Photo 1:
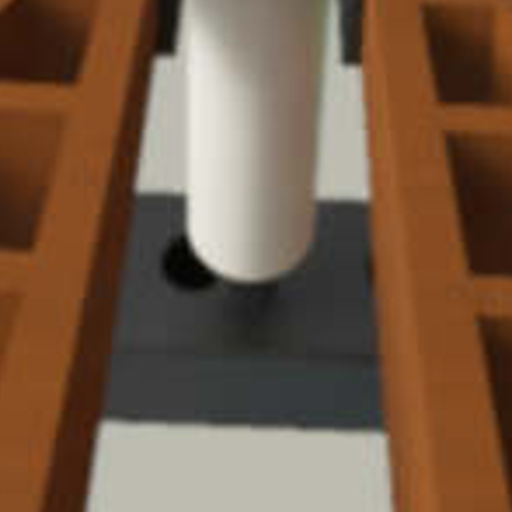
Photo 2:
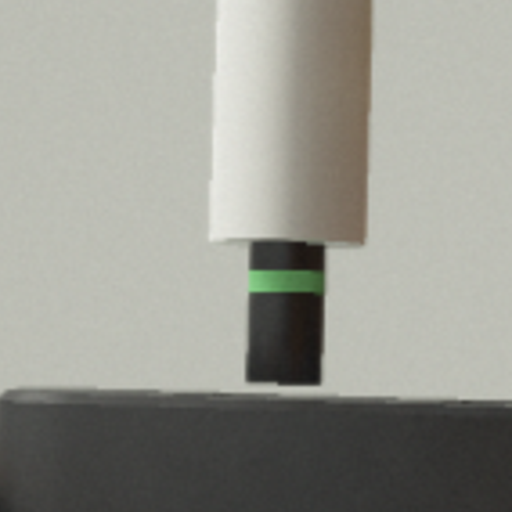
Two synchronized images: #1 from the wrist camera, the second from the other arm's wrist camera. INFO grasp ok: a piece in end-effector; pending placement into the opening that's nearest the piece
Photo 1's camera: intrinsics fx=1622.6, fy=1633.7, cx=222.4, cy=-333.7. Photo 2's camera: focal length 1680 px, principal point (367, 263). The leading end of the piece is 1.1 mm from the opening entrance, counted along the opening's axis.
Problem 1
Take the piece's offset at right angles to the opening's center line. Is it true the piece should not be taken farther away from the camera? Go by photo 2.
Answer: No
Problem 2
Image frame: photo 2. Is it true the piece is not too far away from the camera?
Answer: Yes
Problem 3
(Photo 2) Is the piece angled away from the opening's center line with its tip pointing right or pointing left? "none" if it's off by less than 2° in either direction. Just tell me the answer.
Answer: none
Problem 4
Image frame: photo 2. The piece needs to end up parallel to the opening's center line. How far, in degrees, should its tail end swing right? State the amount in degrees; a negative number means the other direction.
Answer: 0.0
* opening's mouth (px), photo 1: (193, 262)
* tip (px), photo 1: (249, 284)
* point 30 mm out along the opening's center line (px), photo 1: (193, 99)
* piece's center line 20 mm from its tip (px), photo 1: (253, 179)
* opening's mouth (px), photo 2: (213, 394)
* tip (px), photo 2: (283, 384)
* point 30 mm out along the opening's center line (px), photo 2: (224, 52)
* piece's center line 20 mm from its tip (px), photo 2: (291, 150)
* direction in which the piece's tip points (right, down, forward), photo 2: [-0.03, 1.00, -0.05]
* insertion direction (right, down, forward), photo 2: [-0.03, 1.00, -0.05]
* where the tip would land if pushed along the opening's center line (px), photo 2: (283, 397)
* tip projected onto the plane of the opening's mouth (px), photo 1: (248, 289)
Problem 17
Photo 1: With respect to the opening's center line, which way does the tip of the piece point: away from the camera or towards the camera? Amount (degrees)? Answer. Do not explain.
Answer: 0.0°
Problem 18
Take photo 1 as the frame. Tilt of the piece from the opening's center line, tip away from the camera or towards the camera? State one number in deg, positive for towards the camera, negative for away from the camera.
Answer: 0.0
